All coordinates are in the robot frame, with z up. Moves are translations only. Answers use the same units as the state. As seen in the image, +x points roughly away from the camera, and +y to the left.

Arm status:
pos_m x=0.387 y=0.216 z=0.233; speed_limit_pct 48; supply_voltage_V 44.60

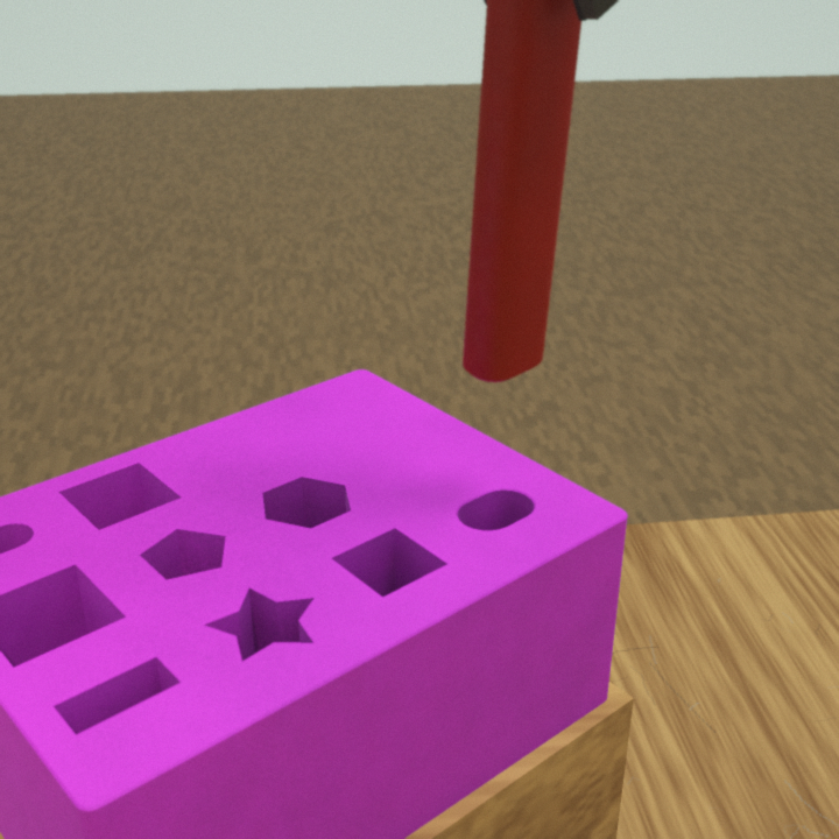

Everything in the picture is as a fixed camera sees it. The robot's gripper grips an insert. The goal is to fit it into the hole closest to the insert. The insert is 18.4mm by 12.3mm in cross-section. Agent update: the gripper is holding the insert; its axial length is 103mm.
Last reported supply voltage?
44.60 V
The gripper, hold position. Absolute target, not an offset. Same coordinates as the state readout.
x=0.387 y=0.216 z=0.233
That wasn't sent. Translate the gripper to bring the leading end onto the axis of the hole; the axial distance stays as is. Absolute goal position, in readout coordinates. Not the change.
x=0.387 y=0.216 z=0.233
